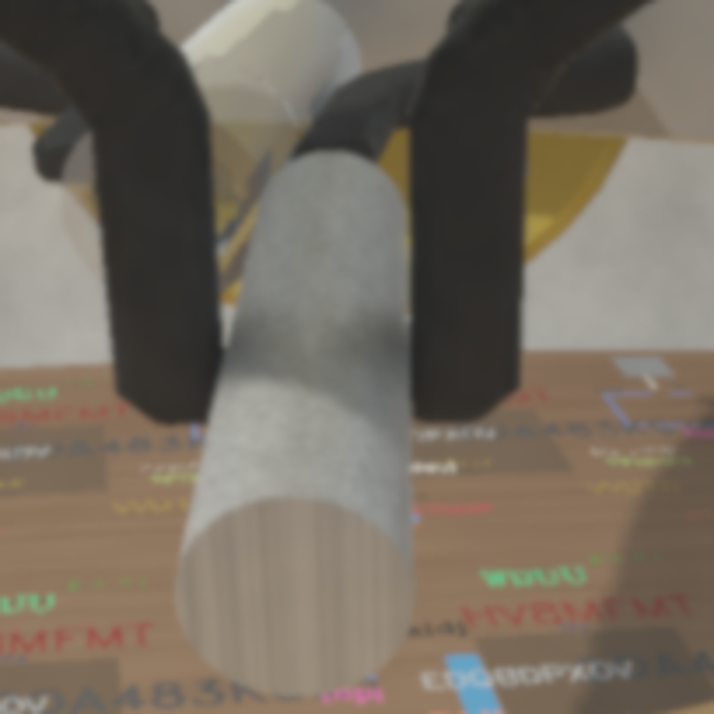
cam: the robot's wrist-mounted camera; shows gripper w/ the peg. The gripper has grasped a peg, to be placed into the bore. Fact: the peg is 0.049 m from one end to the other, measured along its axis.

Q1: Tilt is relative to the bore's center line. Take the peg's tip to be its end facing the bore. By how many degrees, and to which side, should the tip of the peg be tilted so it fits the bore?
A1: 8° to the right
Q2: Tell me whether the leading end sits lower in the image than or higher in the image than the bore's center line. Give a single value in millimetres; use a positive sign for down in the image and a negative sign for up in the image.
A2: -2
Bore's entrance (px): (162, 207)
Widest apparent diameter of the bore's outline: 152 px
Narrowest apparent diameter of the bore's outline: 138 px
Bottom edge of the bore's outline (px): (166, 277)
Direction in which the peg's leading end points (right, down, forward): [0.02, -0.59, 0.81]
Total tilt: 8°
